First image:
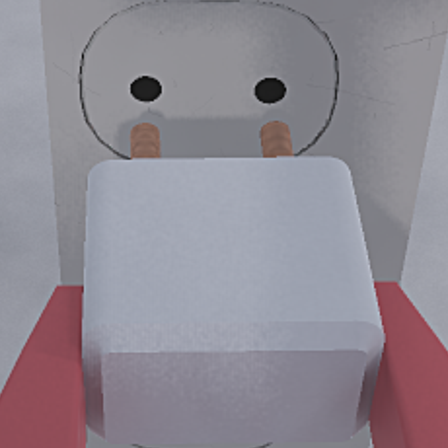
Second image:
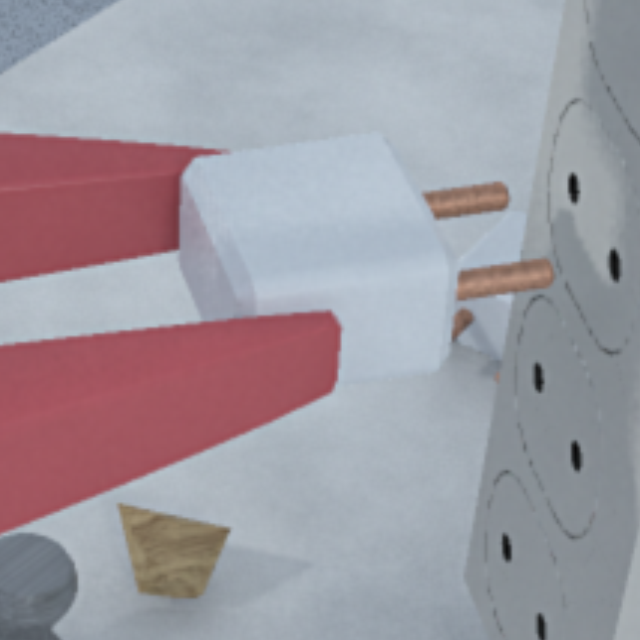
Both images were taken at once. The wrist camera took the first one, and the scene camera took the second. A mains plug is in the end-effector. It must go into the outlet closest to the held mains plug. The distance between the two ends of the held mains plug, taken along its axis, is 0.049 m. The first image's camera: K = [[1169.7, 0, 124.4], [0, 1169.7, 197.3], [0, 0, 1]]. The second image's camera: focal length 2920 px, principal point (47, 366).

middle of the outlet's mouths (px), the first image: (207, 90)
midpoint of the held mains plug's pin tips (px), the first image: (209, 131)
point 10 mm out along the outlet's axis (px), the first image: (208, 129)
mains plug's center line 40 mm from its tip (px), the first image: (226, 341)
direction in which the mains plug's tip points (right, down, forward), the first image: [0.00, -0.68, 0.73]
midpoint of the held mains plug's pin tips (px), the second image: (527, 233)
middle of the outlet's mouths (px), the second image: (593, 226)
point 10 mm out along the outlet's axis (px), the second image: (528, 231)
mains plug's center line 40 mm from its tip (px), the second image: (264, 271)
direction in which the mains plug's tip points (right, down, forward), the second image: [0.98, -0.15, 0.17]
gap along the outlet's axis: 10 mm
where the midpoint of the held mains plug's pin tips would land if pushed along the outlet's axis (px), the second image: (594, 227)
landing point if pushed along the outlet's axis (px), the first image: (209, 90)
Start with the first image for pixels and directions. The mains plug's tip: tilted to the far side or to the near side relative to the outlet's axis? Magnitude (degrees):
near side, 2°
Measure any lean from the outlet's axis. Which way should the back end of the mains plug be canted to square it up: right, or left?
It should be canted left.
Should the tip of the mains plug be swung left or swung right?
It should be swung right.
